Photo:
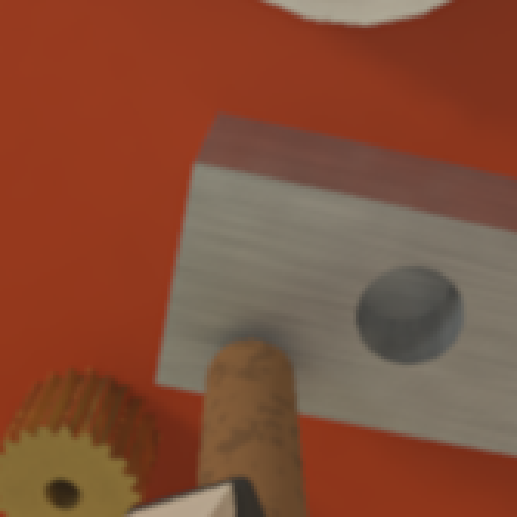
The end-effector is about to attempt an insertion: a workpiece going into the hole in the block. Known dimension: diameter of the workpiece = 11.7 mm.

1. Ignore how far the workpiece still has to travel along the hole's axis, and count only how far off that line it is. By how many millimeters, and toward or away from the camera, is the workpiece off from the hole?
8.1 mm away from the camera.
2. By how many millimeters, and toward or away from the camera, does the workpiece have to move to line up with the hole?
8.1 mm toward the camera.
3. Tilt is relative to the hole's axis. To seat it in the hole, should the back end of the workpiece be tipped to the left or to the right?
left
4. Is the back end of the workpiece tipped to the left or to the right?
right
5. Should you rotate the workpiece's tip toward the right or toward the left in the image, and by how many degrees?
Toward the right, 4°
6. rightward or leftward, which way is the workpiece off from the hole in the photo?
leftward
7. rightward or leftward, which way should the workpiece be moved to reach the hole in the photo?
rightward
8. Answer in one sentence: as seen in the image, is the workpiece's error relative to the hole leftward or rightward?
Its error is leftward.
